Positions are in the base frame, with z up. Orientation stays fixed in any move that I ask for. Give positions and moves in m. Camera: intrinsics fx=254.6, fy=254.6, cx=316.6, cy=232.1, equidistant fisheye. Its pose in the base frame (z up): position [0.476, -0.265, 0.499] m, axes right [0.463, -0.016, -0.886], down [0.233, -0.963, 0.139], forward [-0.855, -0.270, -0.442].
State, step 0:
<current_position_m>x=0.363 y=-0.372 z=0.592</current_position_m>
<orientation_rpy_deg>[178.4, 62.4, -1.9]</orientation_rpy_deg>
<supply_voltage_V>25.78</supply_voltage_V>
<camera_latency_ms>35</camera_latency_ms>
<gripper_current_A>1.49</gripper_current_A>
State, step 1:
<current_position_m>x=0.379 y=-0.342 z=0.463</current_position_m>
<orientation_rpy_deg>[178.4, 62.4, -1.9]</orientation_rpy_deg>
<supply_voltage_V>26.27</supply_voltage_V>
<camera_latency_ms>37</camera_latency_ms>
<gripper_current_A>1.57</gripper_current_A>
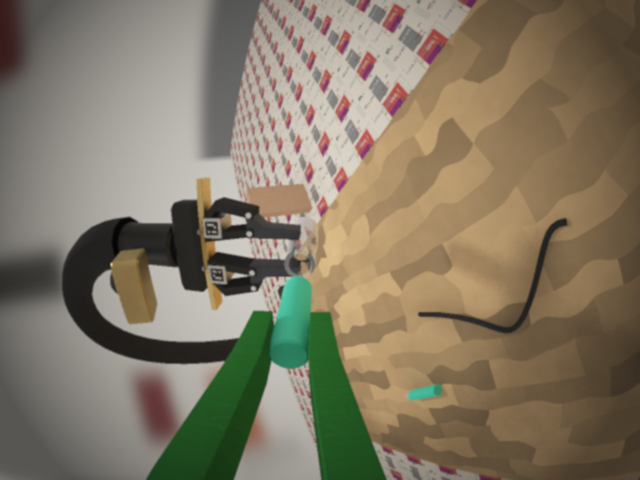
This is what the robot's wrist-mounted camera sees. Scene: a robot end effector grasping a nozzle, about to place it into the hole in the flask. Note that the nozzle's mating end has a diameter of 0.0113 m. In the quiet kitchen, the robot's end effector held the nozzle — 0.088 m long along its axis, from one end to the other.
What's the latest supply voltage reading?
26.27 V
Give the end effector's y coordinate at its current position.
-0.342 m
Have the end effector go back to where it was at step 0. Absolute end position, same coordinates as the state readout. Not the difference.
x=0.363 y=-0.372 z=0.592
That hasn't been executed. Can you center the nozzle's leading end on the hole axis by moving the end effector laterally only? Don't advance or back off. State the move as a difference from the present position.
x=0.000 y=0.006 z=0.000
